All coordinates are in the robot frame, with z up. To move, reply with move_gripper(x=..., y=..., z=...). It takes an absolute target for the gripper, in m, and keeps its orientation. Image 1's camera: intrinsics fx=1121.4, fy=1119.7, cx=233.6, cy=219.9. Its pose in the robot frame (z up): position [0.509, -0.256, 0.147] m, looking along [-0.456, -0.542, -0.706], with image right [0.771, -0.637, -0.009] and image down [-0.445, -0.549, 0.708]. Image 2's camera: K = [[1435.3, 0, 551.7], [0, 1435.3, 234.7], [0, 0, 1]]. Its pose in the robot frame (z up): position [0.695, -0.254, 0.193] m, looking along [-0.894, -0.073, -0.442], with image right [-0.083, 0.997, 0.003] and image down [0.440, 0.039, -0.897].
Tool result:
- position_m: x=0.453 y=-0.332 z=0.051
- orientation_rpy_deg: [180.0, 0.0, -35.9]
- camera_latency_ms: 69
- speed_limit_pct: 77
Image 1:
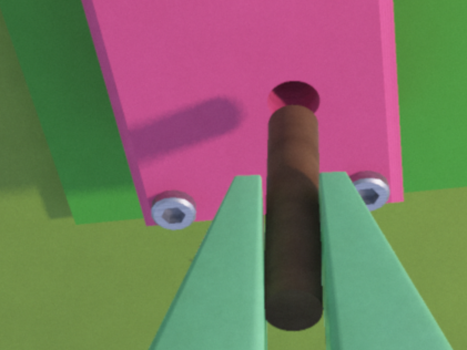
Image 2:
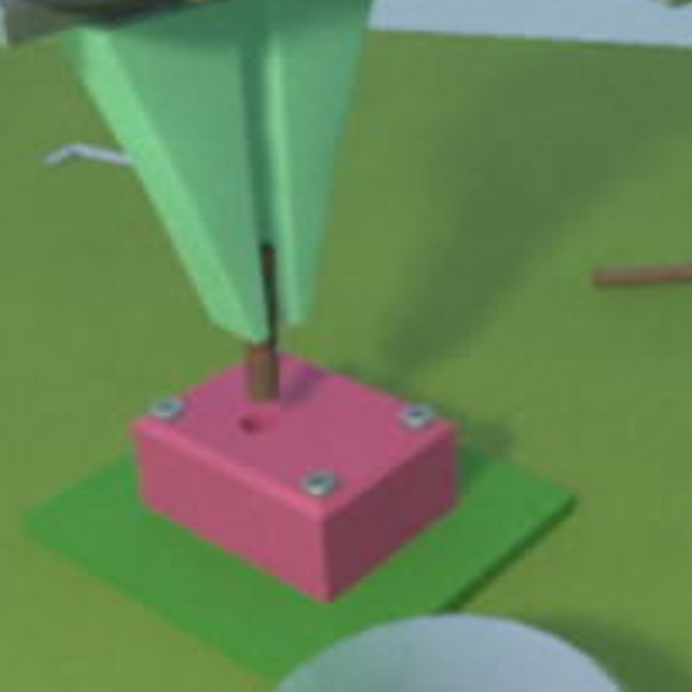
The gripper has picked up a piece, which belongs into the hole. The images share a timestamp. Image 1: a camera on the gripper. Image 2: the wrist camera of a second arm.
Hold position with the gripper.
move_gripper(x=0.453, y=-0.332, z=0.051)
